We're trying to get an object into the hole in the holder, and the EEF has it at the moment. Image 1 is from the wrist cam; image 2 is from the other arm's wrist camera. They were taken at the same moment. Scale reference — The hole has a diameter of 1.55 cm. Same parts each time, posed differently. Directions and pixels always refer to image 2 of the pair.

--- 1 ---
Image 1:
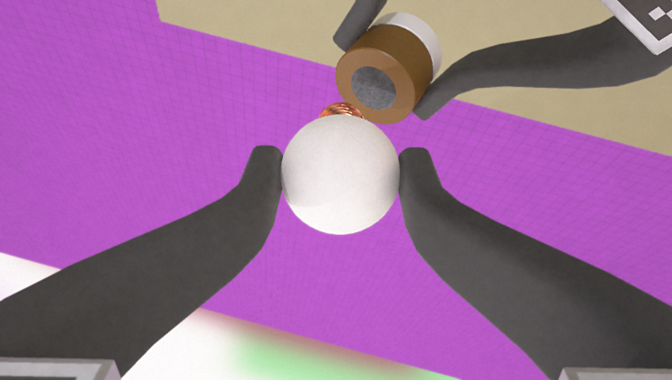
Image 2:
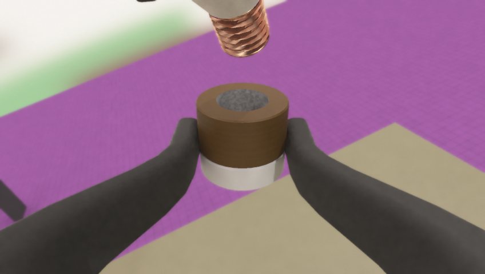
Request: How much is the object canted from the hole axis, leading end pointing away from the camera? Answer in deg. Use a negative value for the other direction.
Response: 31
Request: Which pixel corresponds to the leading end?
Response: [245, 39]
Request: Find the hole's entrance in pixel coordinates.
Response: [242, 99]
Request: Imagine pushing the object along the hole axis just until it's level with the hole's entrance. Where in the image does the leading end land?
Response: [245, 95]

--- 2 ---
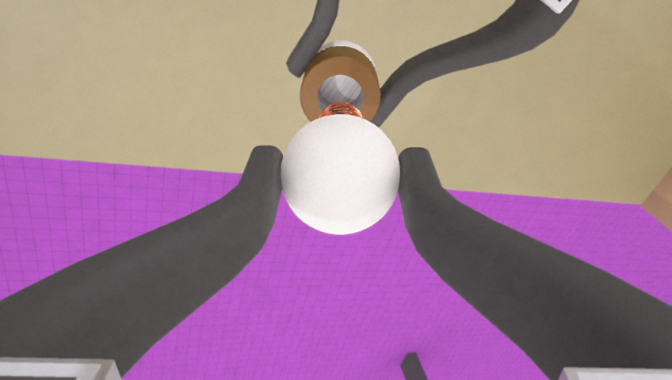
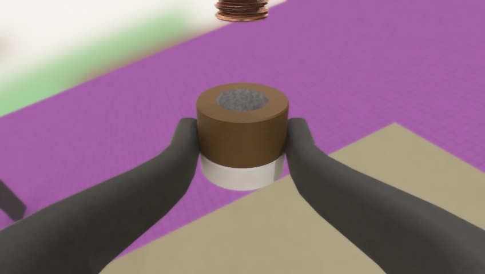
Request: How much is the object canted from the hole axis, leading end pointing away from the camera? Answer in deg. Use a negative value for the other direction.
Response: 0
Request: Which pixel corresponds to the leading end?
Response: [241, 17]
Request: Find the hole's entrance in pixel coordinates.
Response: [242, 99]
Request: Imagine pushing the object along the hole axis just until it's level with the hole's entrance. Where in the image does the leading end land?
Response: [241, 99]

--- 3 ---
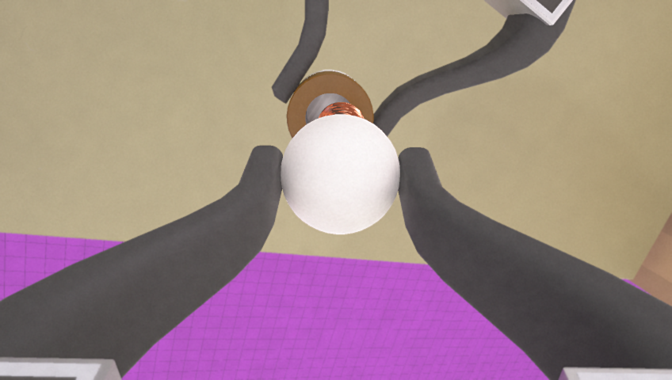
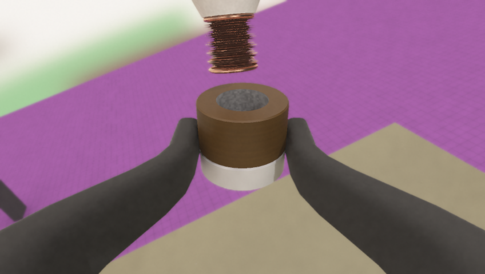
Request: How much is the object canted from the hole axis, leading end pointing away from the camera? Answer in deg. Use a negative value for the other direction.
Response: -13
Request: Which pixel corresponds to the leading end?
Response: [233, 70]
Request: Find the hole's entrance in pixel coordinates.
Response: [242, 99]
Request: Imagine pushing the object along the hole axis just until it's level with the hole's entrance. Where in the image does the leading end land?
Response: [234, 101]

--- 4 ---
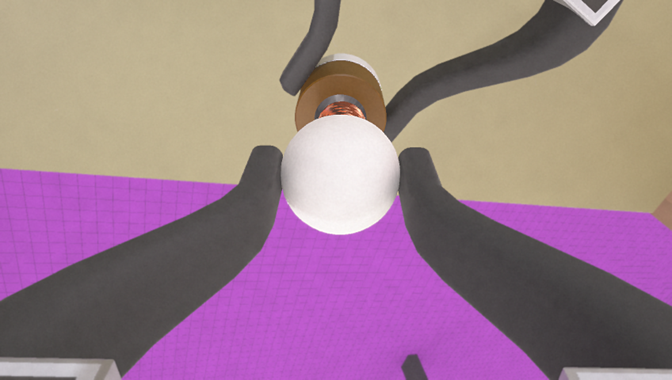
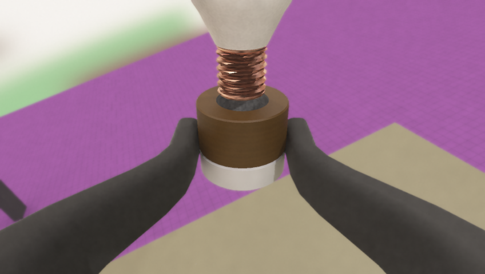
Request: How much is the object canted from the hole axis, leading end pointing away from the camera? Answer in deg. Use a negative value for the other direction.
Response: 0
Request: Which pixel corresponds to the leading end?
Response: [241, 91]
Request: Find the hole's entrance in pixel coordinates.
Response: [242, 99]
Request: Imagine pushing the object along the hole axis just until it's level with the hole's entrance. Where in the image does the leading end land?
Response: [241, 99]
